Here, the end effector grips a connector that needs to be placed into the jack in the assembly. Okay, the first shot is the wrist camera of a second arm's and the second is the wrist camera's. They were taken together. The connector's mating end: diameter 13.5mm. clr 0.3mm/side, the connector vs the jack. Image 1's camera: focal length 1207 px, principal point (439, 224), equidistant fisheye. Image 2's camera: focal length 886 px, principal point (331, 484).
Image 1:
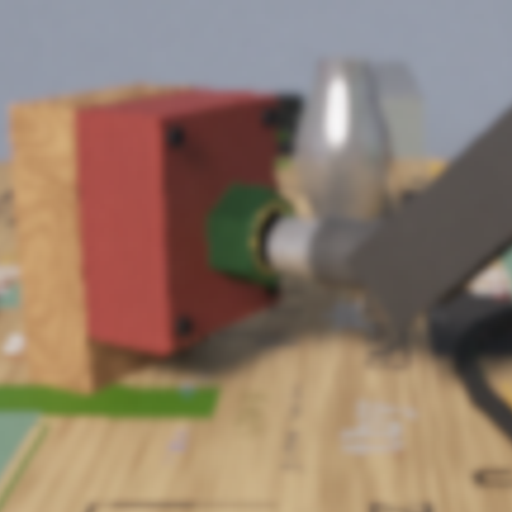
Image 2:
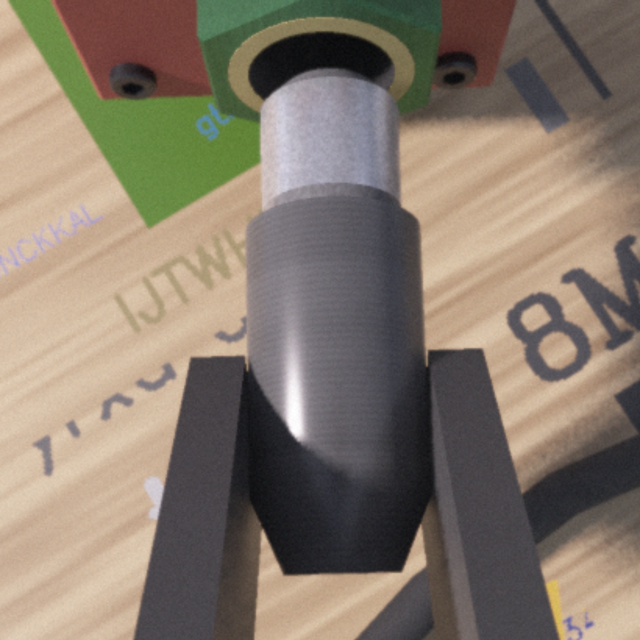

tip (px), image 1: (279, 244)
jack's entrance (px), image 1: (273, 238)
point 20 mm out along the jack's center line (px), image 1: (344, 247)
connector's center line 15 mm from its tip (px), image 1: (331, 251)
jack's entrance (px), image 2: (321, 76)
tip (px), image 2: (328, 96)
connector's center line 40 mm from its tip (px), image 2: (340, 504)
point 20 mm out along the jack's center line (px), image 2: (327, 277)
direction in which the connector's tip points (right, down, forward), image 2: [-0.03, -0.99, 0.11]
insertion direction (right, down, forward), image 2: [-0.03, -0.99, 0.11]
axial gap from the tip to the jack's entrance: 1.2 mm
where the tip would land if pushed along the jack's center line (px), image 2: (328, 85)
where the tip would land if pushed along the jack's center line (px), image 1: (275, 243)

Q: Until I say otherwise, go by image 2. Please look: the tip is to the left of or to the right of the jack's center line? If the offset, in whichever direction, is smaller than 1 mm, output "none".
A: none

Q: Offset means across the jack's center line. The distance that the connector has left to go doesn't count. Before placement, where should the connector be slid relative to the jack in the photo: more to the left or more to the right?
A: It should be slid more to the left.

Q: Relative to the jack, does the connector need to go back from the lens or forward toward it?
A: Forward toward the lens, 1.6 mm.

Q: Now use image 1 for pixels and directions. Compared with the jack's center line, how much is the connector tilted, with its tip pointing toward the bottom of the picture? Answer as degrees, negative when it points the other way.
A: 0

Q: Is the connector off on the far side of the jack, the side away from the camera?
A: Yes

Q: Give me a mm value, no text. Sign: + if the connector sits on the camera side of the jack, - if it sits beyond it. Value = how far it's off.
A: -1.1
